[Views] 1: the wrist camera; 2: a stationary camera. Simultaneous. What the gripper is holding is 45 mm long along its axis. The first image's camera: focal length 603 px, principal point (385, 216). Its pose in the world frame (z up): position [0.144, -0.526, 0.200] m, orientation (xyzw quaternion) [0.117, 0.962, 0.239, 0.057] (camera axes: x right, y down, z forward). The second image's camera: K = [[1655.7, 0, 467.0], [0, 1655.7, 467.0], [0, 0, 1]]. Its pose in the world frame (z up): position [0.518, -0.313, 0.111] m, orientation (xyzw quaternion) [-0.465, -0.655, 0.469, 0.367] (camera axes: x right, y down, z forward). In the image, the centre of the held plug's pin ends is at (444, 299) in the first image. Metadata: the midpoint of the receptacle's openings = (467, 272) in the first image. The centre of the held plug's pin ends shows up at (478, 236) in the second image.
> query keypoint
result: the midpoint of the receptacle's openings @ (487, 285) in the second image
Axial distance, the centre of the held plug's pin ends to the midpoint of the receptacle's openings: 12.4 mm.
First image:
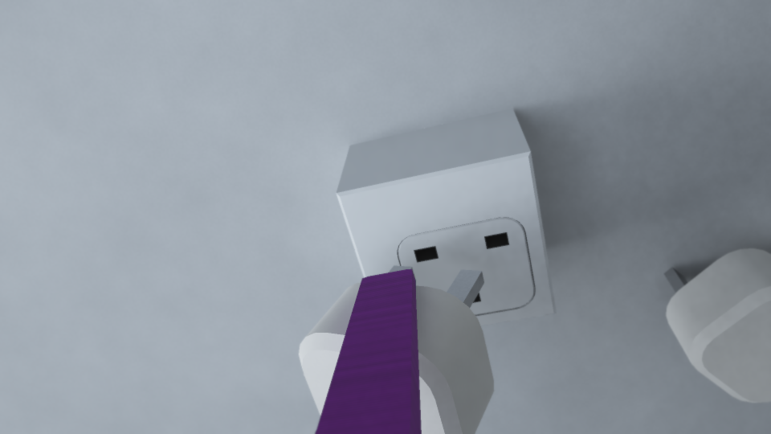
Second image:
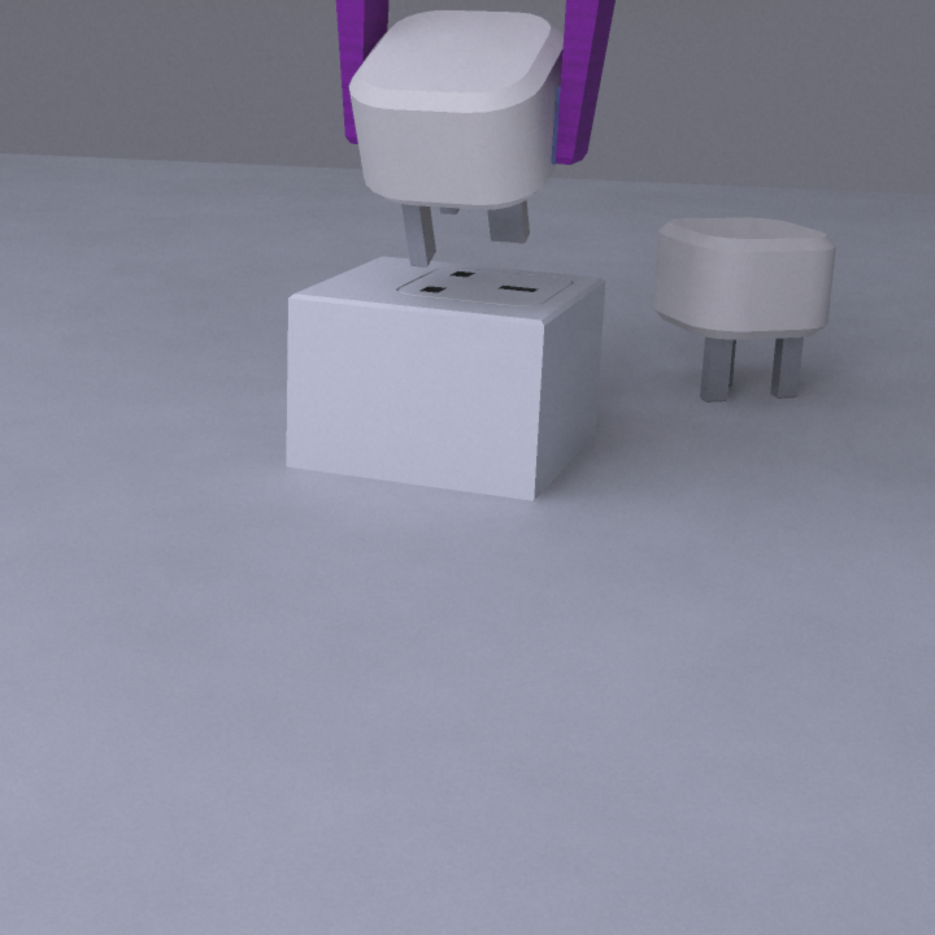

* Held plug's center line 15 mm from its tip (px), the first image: (424, 331)
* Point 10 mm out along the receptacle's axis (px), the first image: (469, 291)
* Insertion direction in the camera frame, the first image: [0.05, -0.47, 0.88]
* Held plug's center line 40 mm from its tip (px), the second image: (459, 73)
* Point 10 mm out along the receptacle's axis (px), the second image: (489, 242)
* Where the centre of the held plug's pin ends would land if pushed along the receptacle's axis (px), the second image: (476, 290)
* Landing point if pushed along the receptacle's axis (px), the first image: (443, 276)
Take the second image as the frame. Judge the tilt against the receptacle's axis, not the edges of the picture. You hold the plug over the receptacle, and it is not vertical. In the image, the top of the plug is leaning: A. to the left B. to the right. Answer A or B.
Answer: A
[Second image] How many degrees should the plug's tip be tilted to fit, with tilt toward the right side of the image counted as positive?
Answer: -8°
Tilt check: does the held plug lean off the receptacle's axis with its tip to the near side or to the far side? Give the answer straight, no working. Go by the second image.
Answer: Far side
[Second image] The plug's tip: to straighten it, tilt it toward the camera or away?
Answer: Toward, by 23°.
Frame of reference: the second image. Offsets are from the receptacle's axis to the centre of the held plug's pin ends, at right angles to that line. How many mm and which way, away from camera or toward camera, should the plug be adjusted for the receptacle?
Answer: 7.0 mm away from the camera.
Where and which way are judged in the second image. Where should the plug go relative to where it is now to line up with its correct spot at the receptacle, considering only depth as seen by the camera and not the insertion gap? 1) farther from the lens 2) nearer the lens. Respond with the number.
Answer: 1
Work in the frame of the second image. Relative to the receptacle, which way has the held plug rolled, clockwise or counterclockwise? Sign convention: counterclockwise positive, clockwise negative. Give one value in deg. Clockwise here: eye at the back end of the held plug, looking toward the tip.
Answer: 0
